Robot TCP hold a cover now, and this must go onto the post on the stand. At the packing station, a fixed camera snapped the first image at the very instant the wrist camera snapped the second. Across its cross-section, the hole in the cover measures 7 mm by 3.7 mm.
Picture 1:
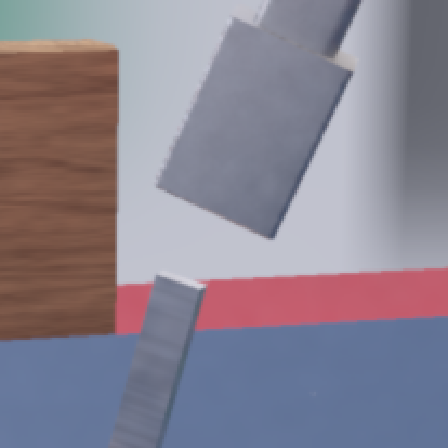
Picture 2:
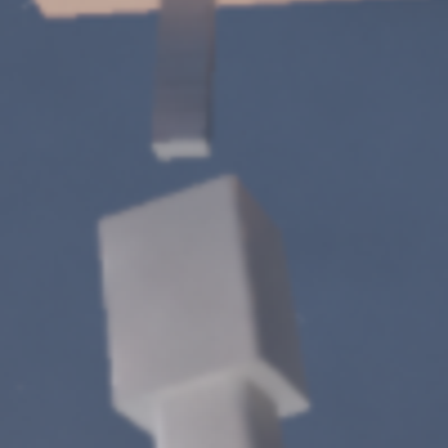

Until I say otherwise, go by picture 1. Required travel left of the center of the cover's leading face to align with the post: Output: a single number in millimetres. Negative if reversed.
1.9
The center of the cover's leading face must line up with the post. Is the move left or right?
left
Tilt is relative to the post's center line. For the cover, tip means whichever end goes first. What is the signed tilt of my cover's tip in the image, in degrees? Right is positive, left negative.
-9°
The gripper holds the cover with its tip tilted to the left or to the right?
The tip is tilted to the left.
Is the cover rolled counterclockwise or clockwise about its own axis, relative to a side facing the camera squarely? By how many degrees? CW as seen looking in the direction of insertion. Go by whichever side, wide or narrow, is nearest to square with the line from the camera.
0°
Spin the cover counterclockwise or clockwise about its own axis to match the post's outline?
clockwise
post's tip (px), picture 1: [181, 279]
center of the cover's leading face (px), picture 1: [217, 204]
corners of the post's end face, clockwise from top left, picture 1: [155, 273], [163, 270], [207, 285], [199, 289]
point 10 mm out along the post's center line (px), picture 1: [201, 209]
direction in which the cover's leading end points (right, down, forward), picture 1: [-0.39, 0.85, 0.34]
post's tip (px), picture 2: [181, 149]
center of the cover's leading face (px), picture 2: [193, 227]
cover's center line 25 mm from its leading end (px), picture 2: [217, 413]
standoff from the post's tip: 11.2 mm
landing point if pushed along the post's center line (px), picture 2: [196, 146]
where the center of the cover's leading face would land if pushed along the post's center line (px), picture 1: [195, 283]
